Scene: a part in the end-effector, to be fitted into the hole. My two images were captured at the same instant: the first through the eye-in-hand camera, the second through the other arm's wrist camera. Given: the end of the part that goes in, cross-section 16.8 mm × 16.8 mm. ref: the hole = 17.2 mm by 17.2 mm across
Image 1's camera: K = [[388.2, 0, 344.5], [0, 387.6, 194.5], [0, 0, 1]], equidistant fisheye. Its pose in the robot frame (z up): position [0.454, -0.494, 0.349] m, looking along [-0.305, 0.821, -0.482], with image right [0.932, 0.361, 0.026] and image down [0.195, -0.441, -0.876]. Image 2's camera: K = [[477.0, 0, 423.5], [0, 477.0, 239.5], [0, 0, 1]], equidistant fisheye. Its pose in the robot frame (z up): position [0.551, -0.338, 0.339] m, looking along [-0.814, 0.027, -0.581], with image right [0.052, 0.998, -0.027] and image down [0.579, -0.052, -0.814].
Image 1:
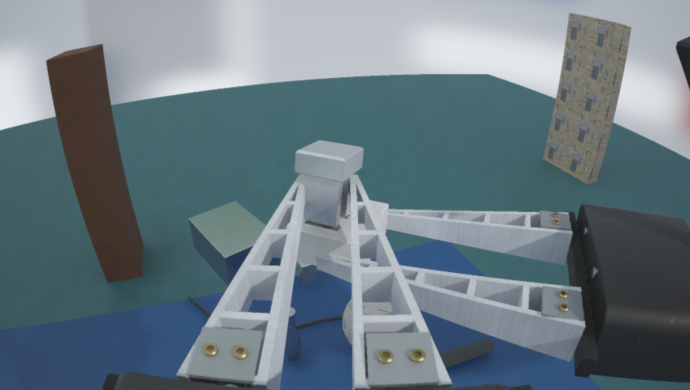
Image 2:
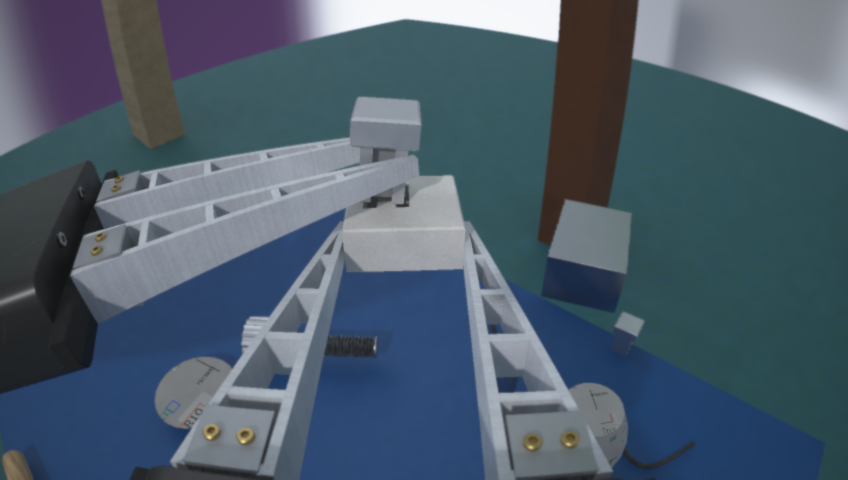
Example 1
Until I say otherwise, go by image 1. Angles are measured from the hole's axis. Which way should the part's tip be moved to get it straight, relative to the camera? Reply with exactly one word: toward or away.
away

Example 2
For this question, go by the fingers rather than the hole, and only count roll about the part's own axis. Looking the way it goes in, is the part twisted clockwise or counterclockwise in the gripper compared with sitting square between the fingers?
It's twisted clockwise in the gripper.

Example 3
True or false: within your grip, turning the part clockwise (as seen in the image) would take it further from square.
True

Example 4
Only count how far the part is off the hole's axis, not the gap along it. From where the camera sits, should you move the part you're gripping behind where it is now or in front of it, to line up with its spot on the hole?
Behind

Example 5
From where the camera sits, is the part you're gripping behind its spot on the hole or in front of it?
In front

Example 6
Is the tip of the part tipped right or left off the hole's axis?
left

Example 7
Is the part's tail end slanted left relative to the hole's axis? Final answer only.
no
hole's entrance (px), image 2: (386, 195)
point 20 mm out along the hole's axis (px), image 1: (328, 181)
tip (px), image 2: (381, 192)

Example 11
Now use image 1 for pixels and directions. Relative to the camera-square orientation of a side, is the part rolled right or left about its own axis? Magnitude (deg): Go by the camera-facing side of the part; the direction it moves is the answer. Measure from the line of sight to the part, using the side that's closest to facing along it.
left, 23 deg
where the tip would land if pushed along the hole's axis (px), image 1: (326, 220)
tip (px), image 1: (326, 217)
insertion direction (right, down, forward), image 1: [-0.04, 0.89, 0.45]

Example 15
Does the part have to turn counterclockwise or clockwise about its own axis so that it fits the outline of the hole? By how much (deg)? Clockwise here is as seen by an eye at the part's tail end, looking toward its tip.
counterclockwise, 1 deg

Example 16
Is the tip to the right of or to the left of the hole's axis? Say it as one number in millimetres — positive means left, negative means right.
0
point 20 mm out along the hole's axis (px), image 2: (384, 148)
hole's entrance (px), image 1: (327, 218)
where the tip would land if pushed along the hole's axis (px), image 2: (382, 196)
